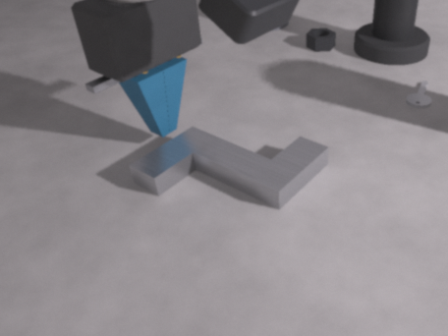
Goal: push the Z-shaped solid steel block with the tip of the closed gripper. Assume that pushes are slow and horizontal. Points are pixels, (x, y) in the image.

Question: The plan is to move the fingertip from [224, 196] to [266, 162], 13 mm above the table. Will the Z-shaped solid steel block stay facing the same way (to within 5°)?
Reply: No
